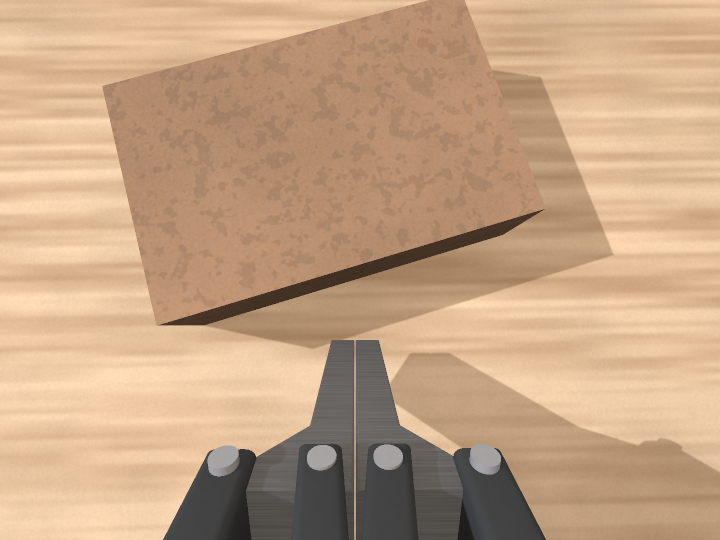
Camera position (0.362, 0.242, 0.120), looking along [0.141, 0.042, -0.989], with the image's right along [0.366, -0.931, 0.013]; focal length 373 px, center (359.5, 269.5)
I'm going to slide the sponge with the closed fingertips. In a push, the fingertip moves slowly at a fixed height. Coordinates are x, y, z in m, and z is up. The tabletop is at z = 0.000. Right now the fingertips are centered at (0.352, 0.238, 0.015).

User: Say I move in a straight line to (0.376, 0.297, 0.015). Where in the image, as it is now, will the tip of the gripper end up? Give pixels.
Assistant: (195, 208)

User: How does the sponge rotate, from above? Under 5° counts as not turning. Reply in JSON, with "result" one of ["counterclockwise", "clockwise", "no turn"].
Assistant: {"result": "clockwise"}
